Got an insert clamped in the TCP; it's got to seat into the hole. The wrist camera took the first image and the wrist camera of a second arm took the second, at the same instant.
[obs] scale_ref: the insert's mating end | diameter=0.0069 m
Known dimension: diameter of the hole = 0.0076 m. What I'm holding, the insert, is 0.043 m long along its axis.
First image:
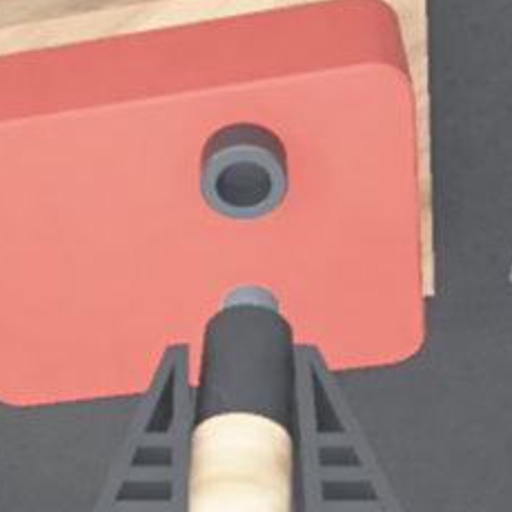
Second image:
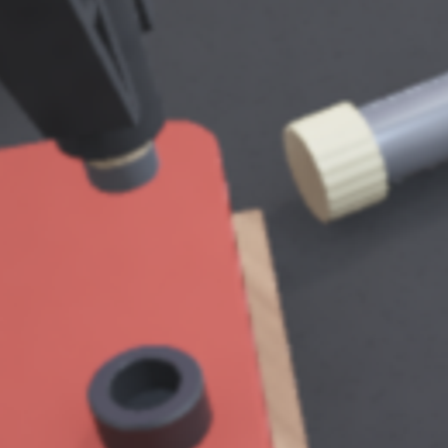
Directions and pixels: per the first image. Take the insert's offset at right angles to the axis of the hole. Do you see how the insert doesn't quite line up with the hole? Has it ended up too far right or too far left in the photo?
It's ended up too far right.
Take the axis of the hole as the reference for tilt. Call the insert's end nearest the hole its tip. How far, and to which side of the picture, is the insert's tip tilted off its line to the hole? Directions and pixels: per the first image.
3° to the right
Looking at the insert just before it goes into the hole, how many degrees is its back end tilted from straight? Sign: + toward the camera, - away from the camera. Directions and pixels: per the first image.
-3°
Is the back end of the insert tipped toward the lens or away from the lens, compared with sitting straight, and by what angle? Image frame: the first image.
Away from the lens, 3°
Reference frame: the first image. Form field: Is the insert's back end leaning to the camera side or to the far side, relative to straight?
The back end leans 3° to the far side.
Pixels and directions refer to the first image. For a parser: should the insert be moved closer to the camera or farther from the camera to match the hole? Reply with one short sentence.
It should be moved farther from the camera.
